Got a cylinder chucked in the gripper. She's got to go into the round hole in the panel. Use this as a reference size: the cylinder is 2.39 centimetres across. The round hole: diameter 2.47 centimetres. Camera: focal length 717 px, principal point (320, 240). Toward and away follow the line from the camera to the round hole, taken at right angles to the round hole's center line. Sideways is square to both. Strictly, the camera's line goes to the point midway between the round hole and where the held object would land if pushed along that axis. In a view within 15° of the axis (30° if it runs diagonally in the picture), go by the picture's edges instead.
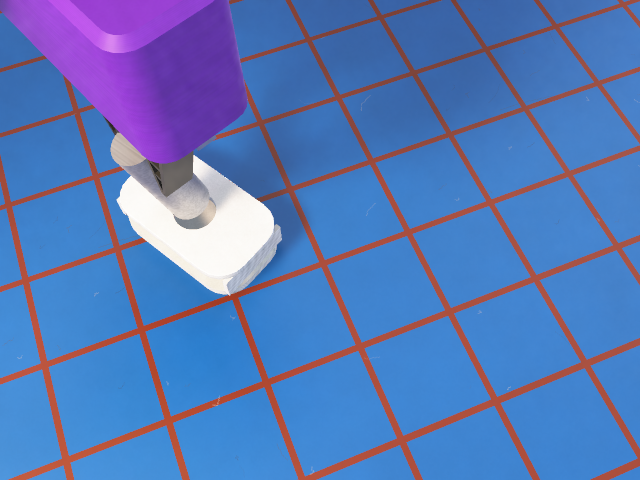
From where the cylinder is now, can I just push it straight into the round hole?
No. Tilt the cylinder's rear end 15° right, pivoting on its tip. Shift the cylinder 1 mm right and 2 mm closer to the camera. Then push it straight in.
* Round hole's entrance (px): (194, 210)
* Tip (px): (189, 199)
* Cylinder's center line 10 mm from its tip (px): (181, 192)
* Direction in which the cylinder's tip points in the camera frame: [0.26, 0.37, 0.89]
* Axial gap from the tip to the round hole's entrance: 10 mm
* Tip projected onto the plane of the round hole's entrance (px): (192, 208)
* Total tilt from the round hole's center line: 15°
